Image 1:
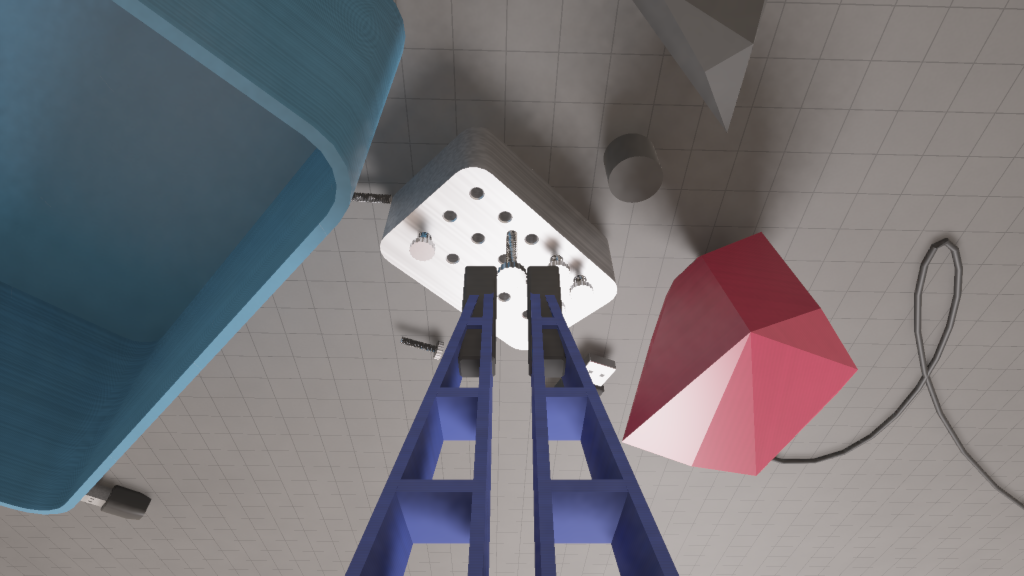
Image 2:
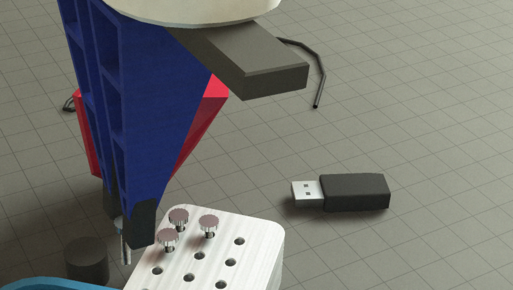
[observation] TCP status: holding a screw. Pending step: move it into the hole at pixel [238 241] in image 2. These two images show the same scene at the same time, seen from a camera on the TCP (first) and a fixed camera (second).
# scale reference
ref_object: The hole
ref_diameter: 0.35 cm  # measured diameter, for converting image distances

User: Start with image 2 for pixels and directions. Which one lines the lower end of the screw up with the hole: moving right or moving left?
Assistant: Right
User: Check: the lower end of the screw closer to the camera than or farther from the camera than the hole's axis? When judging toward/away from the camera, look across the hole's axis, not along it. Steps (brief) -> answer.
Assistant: Image 2: leading end at x=125, y=262, hole at x=238, y=241
Image 1: leading end at x=511, y=233, hole at x=527, y=314
Let g be the gap along the axis, d the offset away from image 2's camera, and s the offset to the right in image 2
s ≈ -36.7 mm
In image 2 it looks -7.8 mm out along the axis: 0.74 g + 0.67 d + 0.06 s = -7.8
In image 1 it looks -3.5 mm across the axis (right is positive): 0.88 d - 0.48 s = -3.5
Solving: g = 14.2 mm, d = -24.0 mm
Final answer: Closer
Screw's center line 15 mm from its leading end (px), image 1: x=511, y=275
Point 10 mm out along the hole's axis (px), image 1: x=528, y=337
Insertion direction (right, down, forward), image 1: [0.00, -0.68, 0.74]
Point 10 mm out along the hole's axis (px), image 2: x=239, y=218
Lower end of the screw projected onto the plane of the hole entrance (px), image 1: x=512, y=202
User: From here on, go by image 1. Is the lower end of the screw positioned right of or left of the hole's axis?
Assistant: Left
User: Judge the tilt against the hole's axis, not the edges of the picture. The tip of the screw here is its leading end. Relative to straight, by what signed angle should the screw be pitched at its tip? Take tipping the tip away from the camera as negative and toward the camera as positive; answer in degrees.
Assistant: -3°
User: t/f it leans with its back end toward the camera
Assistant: false
